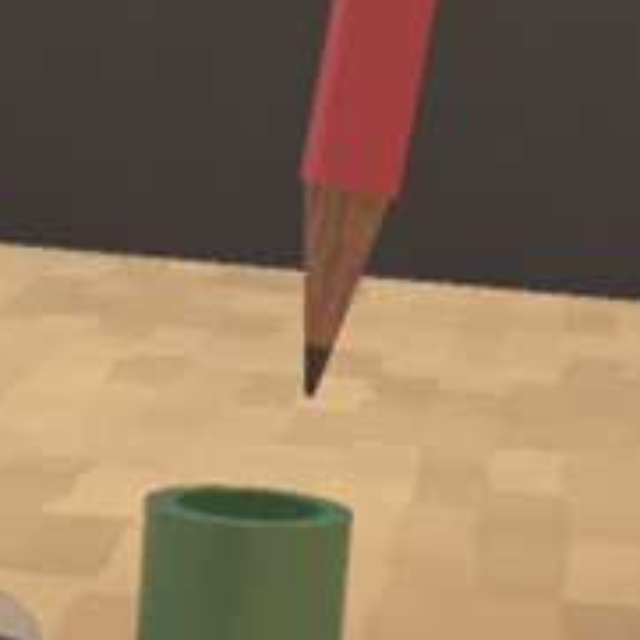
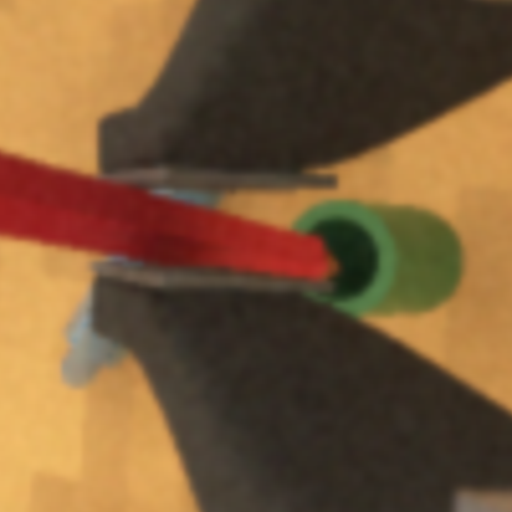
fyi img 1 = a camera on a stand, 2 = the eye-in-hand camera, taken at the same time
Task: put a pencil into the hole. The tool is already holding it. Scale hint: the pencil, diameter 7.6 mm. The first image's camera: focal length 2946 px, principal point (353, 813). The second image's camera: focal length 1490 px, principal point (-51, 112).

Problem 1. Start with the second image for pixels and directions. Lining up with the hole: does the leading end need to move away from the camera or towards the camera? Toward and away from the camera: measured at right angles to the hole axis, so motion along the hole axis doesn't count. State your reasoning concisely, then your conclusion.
The second image: leading end at (338, 269), hole at (337, 258)
The first image: leading end at (308, 397), hole at (249, 505)
Let g be the gap along the axis, d the offset away from the second image's camera, and s the offset downward in the second image
s ≈ 1.4 mm
In the second image it looks -0.1 mm out along the axis: 0.4 g + 0.92 d - 0.01 s = -0.1
In the first image it looks 8.5 mm out along the axis: 0.98 g - 0.19 s = 8.5
Solving: g = 8.9 mm, d = -4.0 mm
So: Away

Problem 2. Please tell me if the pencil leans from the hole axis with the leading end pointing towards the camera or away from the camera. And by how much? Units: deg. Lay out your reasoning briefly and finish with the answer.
If it were straight, the pencil would be seen about 23° from end-on
It's seen about 17° from end-on
Its tail end leans 23 - 17 = 6° towards the camera, so its leading end points away from the camera
So: 6° away

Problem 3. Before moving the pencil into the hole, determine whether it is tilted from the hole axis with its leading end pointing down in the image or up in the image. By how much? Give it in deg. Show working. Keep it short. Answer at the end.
Leading end at (338, 269)
50 mm back along its center line: (188, 235)
If it were straight, that would be at (139, 269)
The difference has a component of 34.1 px up in the image
At about 9.82 px/mm, that's 34.1 / 9.82 = 3.5 mm
Its tail end leans asin(3.5 / 50) = 4° that way, so its leading end points down in the image
So: 4° down
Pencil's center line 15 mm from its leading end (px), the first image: (346, 199)
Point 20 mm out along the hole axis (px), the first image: (267, 244)
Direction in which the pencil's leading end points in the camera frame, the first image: [-0.19, 0.96, 0.21]
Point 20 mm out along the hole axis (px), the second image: (272, 257)
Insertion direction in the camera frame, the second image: [0.62, 0.08, 0.78]
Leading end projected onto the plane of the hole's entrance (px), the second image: (366, 269)
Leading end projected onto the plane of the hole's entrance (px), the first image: (299, 513)

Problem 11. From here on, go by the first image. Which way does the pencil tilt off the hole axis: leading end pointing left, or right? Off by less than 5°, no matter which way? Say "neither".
Left
